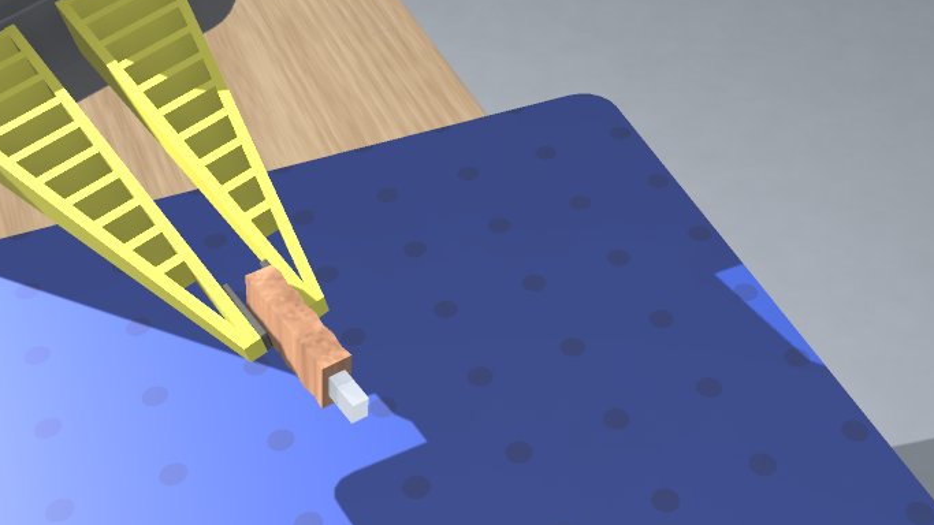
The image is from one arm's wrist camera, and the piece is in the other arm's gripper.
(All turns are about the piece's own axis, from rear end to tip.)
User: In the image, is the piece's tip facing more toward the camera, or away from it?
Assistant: toward
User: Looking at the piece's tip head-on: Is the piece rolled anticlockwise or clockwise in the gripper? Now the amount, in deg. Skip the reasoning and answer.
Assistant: clockwise, 15.2°
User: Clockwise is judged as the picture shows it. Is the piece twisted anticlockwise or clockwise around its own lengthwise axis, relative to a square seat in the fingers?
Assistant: clockwise
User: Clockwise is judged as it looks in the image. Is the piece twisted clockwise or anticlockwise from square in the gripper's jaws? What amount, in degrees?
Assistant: clockwise, 15.2°
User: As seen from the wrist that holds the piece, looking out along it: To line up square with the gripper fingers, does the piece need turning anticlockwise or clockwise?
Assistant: clockwise
